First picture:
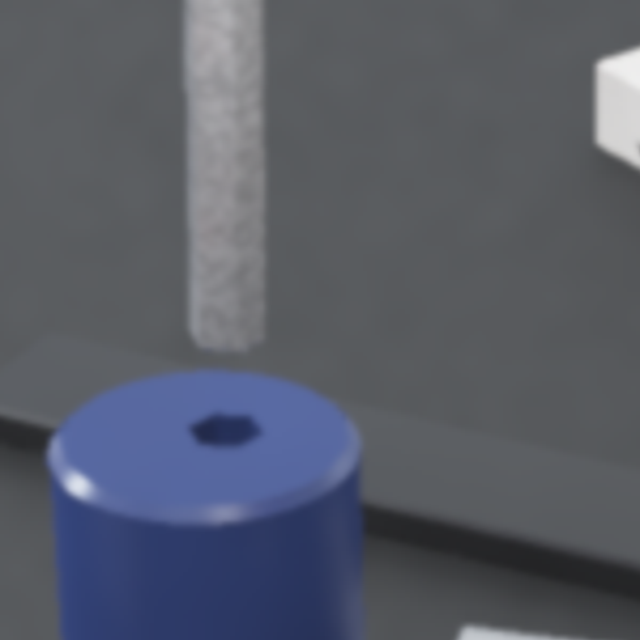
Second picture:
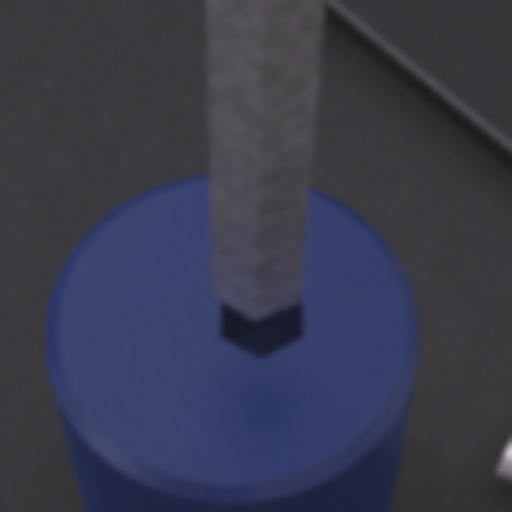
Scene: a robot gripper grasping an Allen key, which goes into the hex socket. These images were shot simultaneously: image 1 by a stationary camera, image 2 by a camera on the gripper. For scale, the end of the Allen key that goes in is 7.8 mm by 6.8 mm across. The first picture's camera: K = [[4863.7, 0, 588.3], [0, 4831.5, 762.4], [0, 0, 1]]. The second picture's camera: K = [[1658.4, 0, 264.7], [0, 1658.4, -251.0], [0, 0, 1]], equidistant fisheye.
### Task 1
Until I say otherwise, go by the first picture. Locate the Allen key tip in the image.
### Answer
(227, 337)

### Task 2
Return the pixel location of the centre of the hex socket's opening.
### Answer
(225, 430)

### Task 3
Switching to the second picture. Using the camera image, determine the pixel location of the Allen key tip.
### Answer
(258, 278)

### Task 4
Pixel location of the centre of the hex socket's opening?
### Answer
(261, 316)

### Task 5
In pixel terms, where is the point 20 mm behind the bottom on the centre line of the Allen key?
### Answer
(262, 148)

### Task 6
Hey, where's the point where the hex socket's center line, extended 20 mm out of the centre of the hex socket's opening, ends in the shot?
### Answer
(261, 197)

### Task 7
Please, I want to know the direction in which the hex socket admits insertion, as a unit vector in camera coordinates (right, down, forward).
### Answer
[0.00, 0.72, 0.69]

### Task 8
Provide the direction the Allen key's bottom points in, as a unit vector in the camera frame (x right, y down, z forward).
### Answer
[-0.02, 0.70, 0.71]

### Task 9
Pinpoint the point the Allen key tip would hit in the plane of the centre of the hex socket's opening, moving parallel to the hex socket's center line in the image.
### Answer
(258, 345)

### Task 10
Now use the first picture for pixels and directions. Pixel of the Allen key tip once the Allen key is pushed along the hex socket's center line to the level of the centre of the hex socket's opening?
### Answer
(231, 443)

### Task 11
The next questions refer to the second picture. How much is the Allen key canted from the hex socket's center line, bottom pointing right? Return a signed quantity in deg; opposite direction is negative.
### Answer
-1.0

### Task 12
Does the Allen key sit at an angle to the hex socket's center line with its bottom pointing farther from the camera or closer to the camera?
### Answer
farther

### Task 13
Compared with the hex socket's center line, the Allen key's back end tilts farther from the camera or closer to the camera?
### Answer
closer

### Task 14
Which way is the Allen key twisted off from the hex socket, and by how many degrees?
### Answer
Clockwise, 4.1°

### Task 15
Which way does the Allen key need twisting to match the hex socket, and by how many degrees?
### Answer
Counterclockwise, 4.1°

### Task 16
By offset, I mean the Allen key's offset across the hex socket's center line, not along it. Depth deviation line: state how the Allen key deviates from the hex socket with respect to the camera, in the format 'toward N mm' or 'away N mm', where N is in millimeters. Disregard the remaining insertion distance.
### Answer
toward 2.8 mm

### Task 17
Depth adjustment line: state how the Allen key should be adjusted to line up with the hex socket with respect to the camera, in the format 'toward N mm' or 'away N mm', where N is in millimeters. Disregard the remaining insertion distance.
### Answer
away 2.8 mm

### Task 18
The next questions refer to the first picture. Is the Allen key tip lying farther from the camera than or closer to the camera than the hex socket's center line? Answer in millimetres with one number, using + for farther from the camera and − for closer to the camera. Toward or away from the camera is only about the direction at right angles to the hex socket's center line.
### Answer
-2.8

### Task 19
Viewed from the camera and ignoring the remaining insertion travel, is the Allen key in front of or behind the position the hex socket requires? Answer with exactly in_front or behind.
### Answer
in_front

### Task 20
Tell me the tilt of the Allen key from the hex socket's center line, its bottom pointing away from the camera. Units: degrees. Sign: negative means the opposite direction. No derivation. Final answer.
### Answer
1.4

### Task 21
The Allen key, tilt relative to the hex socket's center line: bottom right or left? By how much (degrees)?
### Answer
1.5° left
